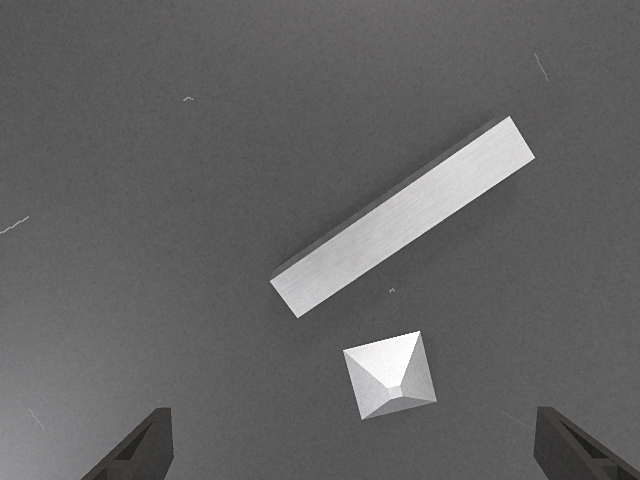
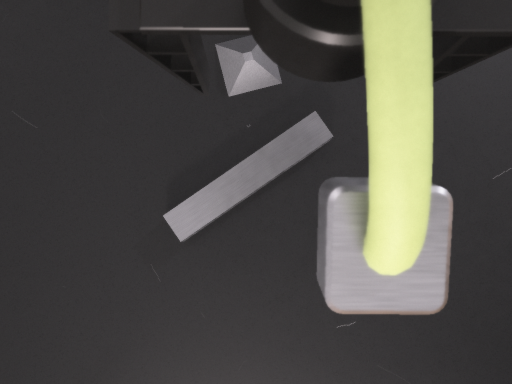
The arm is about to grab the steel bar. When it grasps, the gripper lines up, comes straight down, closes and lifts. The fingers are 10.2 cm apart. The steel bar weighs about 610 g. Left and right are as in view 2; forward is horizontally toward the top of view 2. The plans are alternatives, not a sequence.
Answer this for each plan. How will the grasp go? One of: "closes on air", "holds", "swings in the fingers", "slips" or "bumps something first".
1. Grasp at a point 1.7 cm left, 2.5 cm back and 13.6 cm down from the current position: swings in the fingers
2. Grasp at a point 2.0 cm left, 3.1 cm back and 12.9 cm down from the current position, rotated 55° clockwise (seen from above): holds
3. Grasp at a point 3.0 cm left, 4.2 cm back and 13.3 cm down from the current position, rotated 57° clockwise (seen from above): holds
